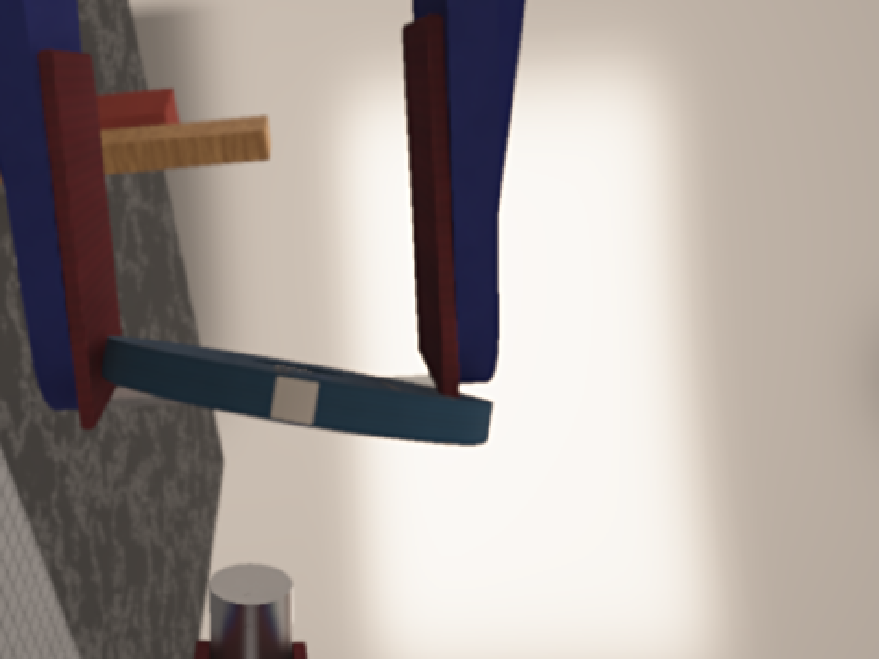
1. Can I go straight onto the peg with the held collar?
Not yet. Swing the held collar's tail end 9° left and 14° closer to the camera, pivoting on its leading end. Move the held collar 5 mm left and 1 mm farther from the camera. Then slide it straight on.
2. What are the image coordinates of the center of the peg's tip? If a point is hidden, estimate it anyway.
(250, 583)
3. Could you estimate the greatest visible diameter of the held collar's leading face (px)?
392 px
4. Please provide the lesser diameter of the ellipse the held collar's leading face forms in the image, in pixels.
30 px
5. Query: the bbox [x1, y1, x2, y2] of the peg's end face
[209, 563, 292, 604]
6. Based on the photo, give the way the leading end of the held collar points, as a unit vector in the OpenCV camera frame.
[-0.16, 0.99, -0.04]
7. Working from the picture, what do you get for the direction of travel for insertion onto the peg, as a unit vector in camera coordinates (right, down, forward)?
[0.00, 0.98, 0.19]
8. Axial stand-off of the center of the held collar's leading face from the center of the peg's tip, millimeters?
22 mm
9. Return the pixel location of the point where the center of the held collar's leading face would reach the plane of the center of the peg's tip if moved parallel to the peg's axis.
(289, 588)
